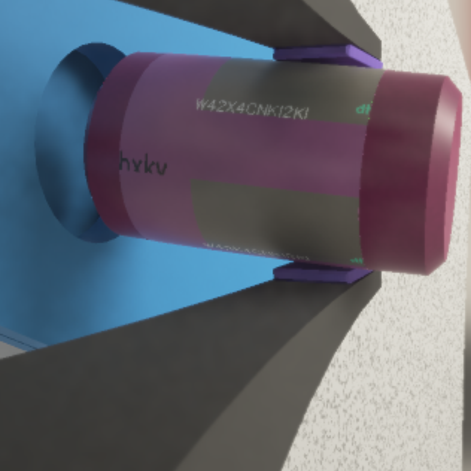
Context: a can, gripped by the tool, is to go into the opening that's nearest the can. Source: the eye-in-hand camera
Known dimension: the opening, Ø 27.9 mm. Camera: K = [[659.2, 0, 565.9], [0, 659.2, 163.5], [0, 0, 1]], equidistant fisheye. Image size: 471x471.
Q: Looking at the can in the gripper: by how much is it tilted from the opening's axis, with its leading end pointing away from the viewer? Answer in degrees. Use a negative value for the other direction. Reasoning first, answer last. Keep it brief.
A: If it were straight, the can would be seen about 52° from end-on
It's seen about 58° from end-on
Its rear end leans 58 - 52 = 6° away from the viewer, so its leading end points toward the viewer
=> -6

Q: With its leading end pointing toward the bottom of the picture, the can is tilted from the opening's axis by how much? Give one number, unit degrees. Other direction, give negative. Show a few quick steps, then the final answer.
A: Leading end at [125, 143]
30 mm back along its center line: [322, 164]
If it were straight, that would be at [314, 140]
The difference has a component of 24.1 px toward the bottom of the picture
At about 7.96 px/mm, that's 24.1 / 7.96 = 3.0 mm
Its rear end leans asin(3.0 / 30) = 6° that way, so its leading end points toward the top of the picture
=> -6

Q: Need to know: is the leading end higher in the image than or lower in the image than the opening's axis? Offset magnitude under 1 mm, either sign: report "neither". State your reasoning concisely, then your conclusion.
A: Leading end at [125, 143], opening at [101, 142]
Gap along the axis ≈ 3.6 mm
Pushed straight in, it lands at [107, 143]
Its miss has a component of 0.7 px toward the bottom of the picture
Scale that way ≈ 7.16 px/mm
Offset = 0.7 / 7.16 = 0.1 mm
=> neither

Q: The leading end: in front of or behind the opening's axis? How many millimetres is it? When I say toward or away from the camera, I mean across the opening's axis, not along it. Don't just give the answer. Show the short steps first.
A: Leading end at [125, 143], opening at [101, 142]
Gap along the axis ≈ 3.6 mm
Pushed straight in, it lands at [107, 143]
Its miss has a component of 5.8 px away from the viewer
Scale that way ≈ 4.25 px/mm
Offset = 5.8 / 4.25 = 1.4 mm
=> Behind, 1.4 mm

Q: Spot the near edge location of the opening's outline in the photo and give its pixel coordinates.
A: [34, 144]

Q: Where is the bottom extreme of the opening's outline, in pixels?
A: [105, 242]

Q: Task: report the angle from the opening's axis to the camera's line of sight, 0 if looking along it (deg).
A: 50 degrees
